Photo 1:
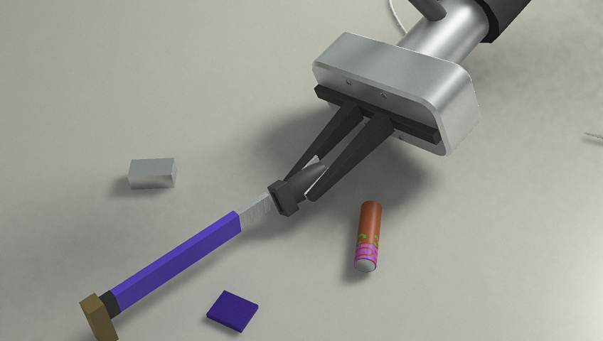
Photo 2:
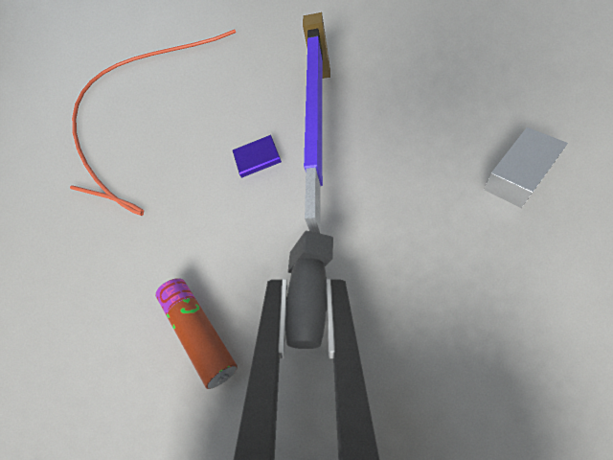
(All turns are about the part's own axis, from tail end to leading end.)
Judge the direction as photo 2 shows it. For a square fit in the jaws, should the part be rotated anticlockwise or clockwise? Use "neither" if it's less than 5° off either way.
anticlockwise
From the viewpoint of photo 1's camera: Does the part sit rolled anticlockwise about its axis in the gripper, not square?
yes
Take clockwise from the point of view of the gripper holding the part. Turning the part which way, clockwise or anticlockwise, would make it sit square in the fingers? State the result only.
anticlockwise
